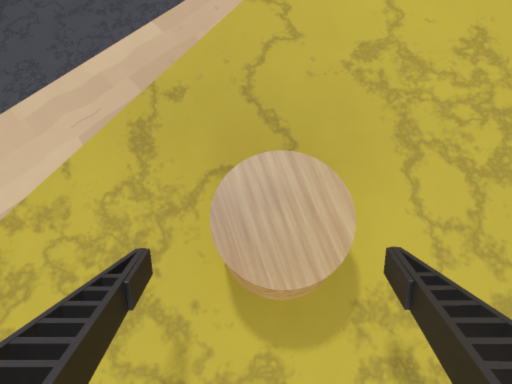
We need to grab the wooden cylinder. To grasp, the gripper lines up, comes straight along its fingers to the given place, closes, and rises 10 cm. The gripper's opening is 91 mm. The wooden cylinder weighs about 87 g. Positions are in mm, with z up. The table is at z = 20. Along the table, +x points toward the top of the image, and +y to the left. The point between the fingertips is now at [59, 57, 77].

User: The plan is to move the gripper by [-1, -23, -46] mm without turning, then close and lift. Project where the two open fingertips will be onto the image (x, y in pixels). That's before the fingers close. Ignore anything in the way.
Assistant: [222, 281] and [403, 280]

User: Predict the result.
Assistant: It slips out as the fingers close.
